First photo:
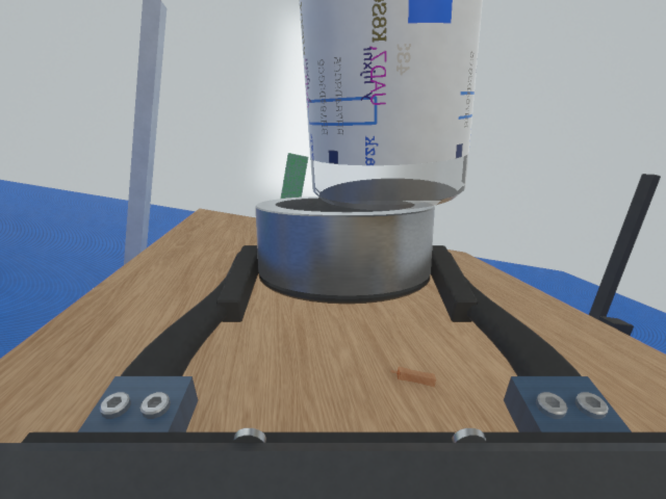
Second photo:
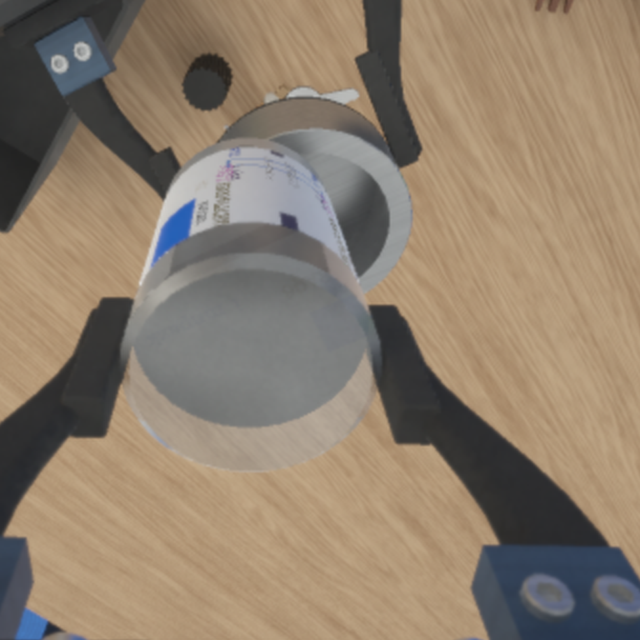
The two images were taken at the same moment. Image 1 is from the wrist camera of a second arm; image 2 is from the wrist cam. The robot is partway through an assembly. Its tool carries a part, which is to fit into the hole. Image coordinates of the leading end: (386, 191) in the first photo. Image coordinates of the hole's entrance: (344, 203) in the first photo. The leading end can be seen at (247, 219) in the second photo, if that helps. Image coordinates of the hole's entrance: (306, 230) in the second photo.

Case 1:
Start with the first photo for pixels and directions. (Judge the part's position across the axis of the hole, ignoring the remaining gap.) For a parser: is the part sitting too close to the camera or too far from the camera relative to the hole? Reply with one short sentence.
It is too close to the camera.

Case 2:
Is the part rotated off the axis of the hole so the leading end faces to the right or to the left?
Right

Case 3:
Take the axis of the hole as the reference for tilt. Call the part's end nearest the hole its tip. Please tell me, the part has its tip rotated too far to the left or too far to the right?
Too far to the right.

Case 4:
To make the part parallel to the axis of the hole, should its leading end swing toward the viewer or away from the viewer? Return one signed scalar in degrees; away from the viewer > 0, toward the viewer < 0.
-9

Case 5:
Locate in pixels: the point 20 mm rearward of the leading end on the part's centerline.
(387, 124)

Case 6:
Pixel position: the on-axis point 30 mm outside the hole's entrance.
(345, 114)

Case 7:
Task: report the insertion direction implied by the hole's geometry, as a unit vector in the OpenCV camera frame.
[0.00, 0.97, 0.23]

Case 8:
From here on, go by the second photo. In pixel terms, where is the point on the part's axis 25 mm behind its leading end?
(248, 254)

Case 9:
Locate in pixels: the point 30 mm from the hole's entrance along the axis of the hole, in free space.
(318, 289)

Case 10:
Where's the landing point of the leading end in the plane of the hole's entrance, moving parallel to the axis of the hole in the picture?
(246, 209)

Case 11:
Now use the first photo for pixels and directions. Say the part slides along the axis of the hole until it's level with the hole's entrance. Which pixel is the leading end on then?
(386, 208)
